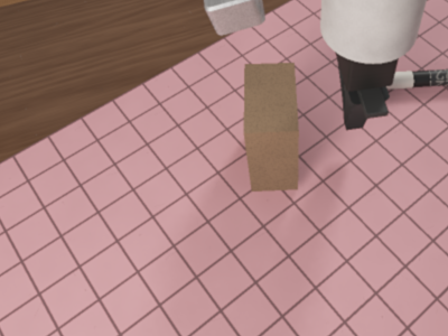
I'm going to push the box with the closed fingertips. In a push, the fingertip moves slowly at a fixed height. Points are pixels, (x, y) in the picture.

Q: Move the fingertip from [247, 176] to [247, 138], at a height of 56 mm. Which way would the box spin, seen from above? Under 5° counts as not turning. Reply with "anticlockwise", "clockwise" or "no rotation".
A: clockwise
